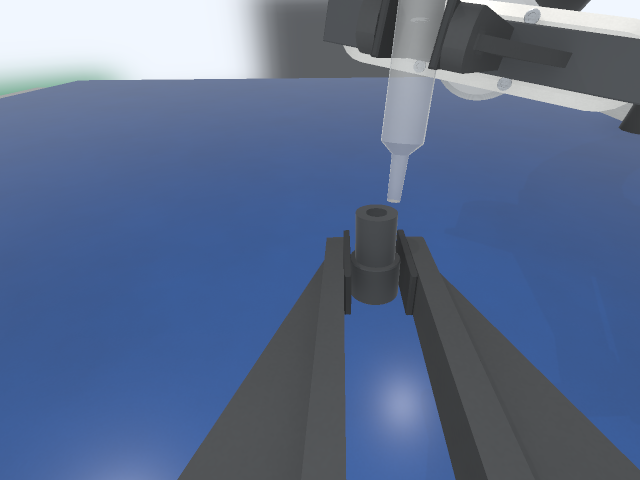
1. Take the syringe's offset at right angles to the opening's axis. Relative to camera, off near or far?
Far
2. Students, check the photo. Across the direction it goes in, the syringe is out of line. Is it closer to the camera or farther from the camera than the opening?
Farther
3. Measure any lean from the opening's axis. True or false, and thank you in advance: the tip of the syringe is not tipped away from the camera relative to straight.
True
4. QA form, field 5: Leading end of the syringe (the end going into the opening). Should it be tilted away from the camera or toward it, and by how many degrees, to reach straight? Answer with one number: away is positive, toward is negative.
8°
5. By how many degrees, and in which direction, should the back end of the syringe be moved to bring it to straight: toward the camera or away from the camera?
8°, toward the camera
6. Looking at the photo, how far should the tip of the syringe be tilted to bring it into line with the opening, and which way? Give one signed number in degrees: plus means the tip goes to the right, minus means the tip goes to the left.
5°
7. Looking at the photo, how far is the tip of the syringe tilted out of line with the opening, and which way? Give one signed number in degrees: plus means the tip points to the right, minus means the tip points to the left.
-5°
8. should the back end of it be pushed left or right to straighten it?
left
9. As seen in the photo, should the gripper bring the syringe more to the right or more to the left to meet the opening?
It should bring it more to the left.
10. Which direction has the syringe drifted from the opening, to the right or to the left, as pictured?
It has drifted to the right.
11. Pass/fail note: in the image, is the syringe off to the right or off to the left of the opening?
Off to the right
